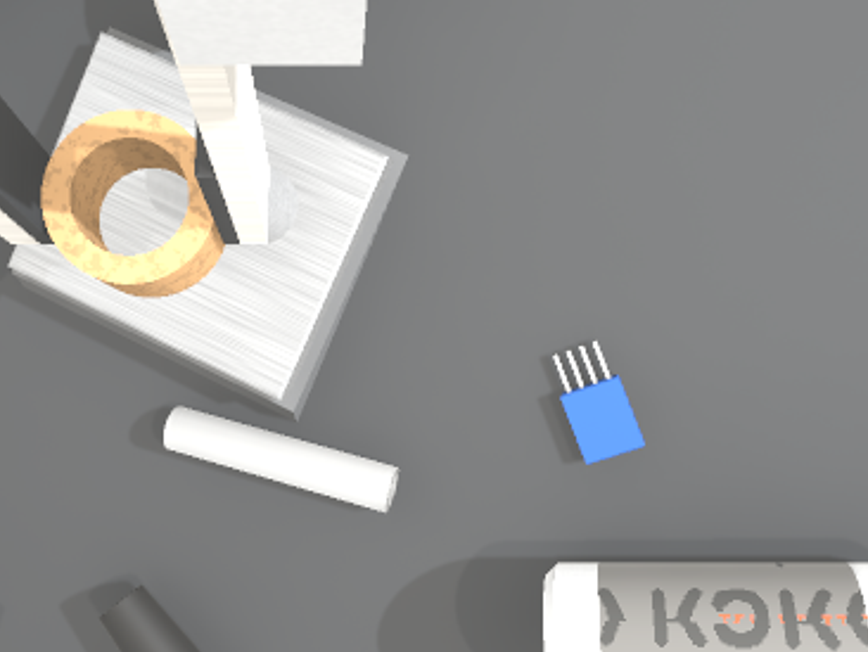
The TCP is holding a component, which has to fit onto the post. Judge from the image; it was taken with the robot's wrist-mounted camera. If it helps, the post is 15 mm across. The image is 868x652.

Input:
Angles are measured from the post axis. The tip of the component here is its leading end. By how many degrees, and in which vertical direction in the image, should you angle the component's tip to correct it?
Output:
8.6° up
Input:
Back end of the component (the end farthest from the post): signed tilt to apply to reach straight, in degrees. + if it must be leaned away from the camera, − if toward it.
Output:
10.5°
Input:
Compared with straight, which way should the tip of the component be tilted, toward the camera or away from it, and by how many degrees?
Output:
Toward the camera, 10.5°
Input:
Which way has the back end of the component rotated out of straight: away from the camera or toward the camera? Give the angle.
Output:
Toward the camera, 10.5°
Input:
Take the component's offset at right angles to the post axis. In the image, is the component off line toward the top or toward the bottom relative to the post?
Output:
Toward the bottom
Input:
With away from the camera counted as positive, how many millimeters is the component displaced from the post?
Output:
1.0 mm
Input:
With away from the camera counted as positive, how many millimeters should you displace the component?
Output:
-1.0 mm
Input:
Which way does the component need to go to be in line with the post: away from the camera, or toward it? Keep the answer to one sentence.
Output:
It needs to go toward the camera.
